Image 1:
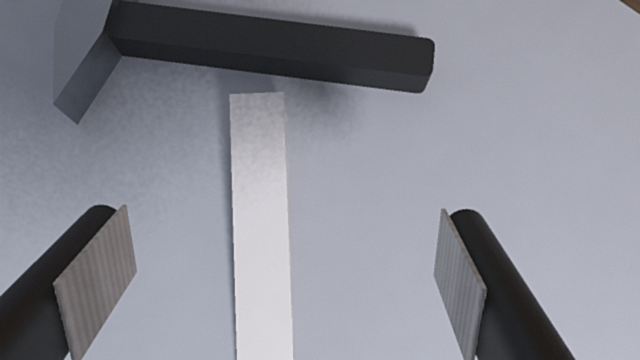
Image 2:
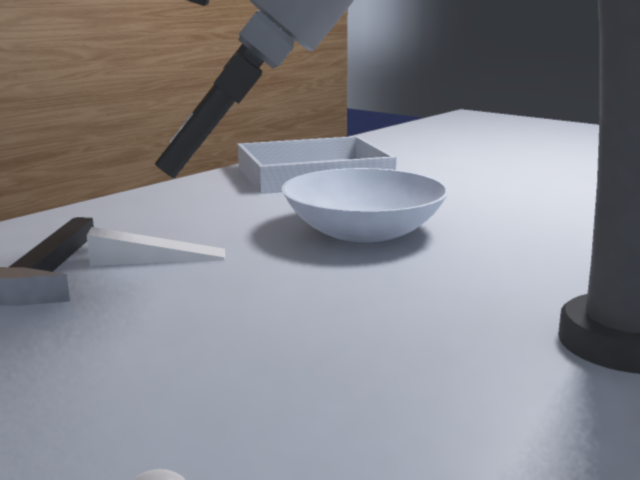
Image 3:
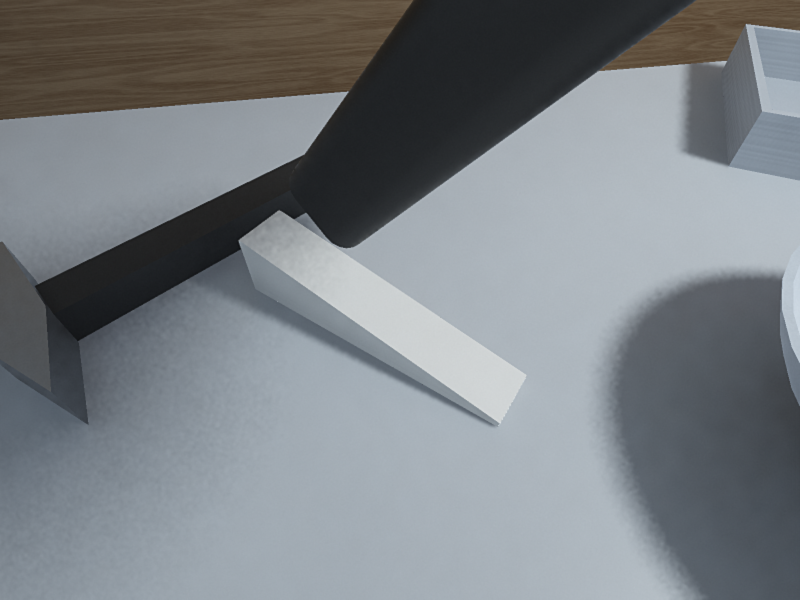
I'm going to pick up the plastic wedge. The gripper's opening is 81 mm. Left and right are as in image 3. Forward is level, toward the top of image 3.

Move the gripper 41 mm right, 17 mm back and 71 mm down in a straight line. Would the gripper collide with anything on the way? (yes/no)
no
